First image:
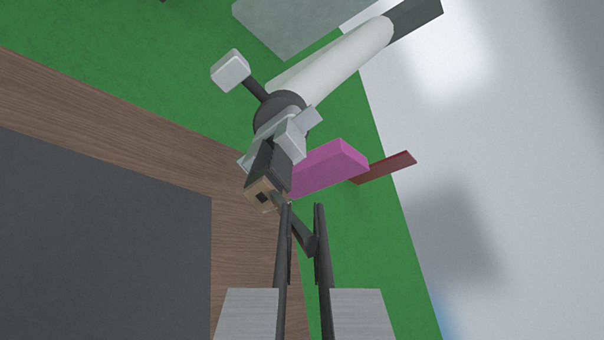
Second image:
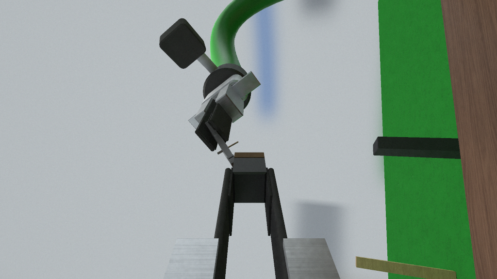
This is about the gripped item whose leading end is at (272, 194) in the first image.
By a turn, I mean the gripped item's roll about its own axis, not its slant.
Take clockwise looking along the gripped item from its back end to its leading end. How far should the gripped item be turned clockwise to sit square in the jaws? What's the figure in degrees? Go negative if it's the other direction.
15
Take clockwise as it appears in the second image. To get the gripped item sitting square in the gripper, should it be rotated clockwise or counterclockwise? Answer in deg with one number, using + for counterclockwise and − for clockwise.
15
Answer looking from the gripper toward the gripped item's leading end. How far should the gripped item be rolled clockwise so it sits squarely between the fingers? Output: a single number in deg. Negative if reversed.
15
